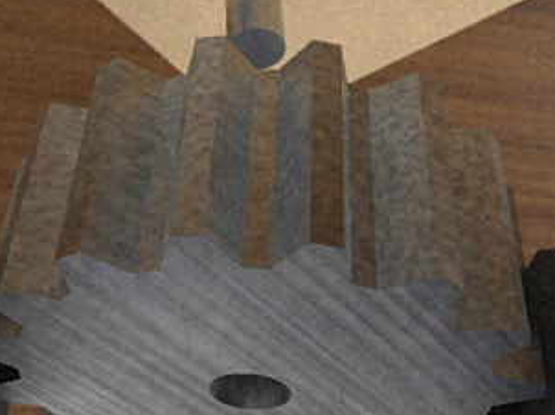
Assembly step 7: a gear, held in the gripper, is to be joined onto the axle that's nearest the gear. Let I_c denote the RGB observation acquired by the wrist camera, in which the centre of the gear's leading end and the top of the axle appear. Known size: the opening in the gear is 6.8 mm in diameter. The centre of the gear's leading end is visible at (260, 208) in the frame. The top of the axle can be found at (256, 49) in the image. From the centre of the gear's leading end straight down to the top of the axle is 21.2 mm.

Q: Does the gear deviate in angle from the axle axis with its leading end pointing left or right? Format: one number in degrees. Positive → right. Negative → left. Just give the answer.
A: +5
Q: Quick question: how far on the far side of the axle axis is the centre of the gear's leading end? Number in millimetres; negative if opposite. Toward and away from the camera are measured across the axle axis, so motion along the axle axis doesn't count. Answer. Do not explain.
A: +0.1
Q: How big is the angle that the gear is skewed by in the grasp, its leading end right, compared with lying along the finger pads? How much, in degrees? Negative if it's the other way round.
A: +5
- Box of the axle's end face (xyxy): [226, 28, 285, 69]
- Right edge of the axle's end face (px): (285, 47)
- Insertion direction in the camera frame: [0.00, -0.74, 0.67]
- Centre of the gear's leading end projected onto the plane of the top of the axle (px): (251, 50)
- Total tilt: 5 degrees
